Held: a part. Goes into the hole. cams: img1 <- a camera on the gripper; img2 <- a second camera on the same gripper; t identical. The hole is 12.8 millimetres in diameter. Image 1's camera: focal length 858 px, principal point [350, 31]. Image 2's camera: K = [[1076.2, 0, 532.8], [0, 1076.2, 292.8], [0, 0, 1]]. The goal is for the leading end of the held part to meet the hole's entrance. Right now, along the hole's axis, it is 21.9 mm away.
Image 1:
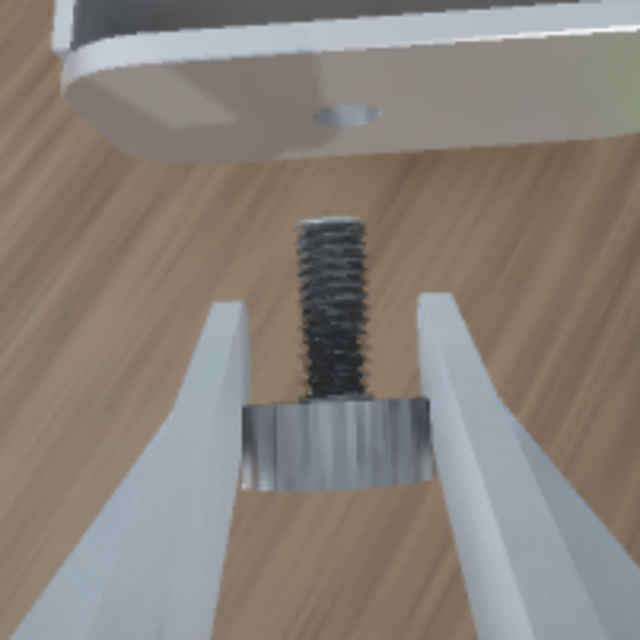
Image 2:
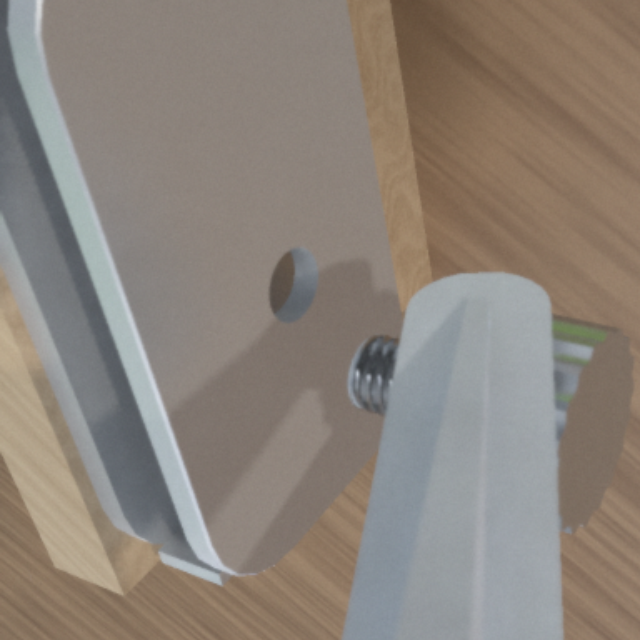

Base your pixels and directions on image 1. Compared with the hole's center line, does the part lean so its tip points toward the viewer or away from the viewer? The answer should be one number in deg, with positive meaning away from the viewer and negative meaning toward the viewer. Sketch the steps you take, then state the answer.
If it were straight, the part would be seen about 79° from end-on
It's seen about 80° from end-on
Its tail end leans 80 - 79 = 1° away from the viewer, so its tip points toward the viewer
So: -1

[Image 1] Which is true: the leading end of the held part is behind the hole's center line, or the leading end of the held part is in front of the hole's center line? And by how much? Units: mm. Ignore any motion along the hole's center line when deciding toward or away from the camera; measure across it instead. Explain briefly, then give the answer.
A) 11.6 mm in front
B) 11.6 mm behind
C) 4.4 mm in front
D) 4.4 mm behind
Image 1: tip at [330, 222], hole at [347, 115]
Image 2: tip at [368, 371], hole at [294, 285]
Let g be the gap along the axis, d the offset away from image 1's camera, and s the offset to the right in image 1
s ≈ -3.8 mm
In image 1 it looks 17.2 mm out along the axis: 0.95 g + 0.31 d = 17.2
In image 2 it looks 10.0 mm across the axis (down is positive): -0.6 d - 0.8 s = 10.0
Solving: g = 21.9 mm, d = -11.6 mm
So: A
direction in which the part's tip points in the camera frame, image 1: [-0.04, -0.92, 0.38]
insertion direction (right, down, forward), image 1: [-0.05, -0.91, 0.40]
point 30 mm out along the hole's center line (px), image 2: [450, 322]
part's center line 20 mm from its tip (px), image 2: [485, 401]
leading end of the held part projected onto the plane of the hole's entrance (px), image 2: [253, 340]
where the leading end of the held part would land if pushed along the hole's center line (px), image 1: [325, 95]

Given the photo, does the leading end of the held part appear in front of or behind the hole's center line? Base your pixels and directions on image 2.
in front

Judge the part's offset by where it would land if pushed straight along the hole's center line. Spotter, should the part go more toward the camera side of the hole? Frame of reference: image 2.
No

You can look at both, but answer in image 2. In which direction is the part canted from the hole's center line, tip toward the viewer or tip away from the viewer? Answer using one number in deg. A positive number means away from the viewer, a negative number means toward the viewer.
-1
